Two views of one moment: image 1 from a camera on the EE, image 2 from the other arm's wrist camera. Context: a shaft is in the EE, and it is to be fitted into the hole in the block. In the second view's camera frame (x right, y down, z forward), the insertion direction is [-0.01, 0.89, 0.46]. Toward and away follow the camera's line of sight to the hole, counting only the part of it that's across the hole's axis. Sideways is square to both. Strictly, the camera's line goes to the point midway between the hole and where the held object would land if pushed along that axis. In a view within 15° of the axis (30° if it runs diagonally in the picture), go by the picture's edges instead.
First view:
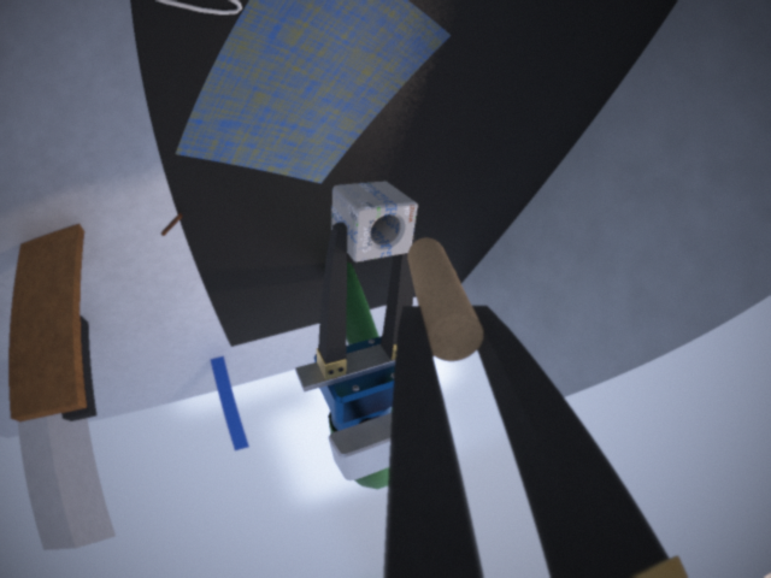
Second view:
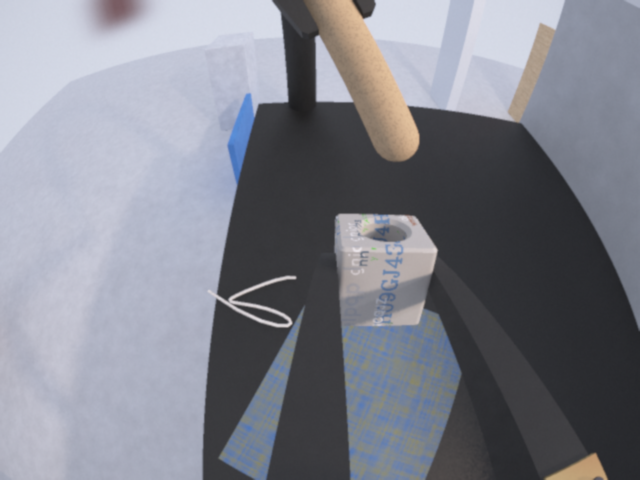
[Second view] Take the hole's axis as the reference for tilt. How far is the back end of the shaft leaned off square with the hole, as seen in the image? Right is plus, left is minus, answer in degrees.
-28°
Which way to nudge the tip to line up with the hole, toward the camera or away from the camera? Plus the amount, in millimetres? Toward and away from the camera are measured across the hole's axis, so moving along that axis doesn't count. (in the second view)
Toward, 4.3 mm
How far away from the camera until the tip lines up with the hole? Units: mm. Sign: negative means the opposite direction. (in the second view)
-4.3
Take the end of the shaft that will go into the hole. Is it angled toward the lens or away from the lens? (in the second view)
Toward the lens
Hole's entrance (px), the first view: (387, 231)
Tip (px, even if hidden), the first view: (424, 250)
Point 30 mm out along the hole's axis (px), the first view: (413, 256)
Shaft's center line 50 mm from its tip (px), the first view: (439, 293)
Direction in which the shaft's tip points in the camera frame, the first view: [-0.03, -0.45, 0.89]
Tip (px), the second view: (404, 159)
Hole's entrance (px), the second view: (384, 228)
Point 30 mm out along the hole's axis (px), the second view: (391, 159)
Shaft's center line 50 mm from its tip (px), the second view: (352, 48)
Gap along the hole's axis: 29.8 mm
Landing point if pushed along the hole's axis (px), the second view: (396, 226)
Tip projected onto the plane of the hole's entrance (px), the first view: (397, 226)
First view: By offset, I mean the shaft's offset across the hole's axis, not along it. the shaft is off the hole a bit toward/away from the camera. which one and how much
away, 2.6 mm
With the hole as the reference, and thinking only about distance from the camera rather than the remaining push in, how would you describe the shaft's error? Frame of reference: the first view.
Further from the camera than the target
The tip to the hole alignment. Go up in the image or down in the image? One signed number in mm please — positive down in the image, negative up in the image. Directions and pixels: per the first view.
6.3
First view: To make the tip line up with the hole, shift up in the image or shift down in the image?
Down
